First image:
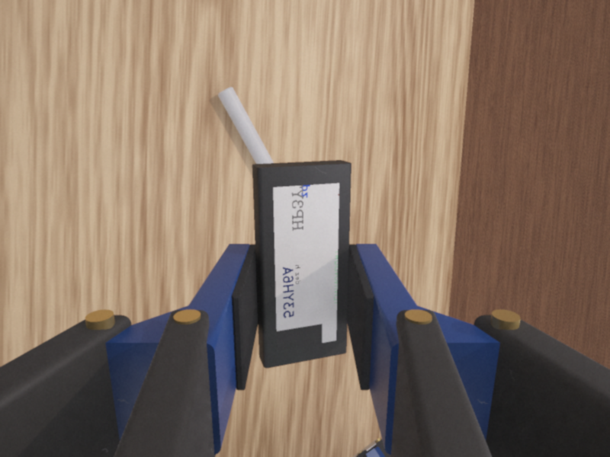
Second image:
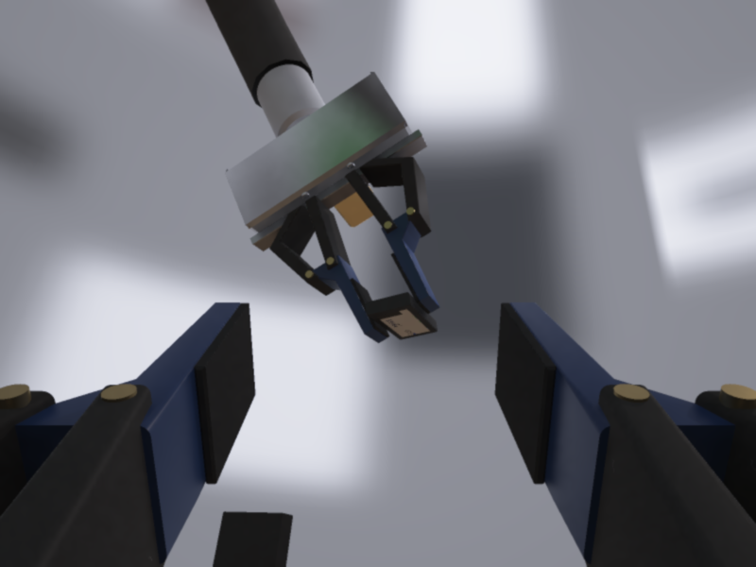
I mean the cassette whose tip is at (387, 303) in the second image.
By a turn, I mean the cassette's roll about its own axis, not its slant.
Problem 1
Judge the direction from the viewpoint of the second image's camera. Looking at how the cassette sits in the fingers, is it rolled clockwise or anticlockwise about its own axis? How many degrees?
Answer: 18 deg clockwise

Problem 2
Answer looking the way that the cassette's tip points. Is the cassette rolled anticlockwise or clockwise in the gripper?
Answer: Anticlockwise

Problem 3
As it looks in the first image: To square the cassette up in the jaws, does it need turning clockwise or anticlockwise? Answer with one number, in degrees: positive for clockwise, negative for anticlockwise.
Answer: 18
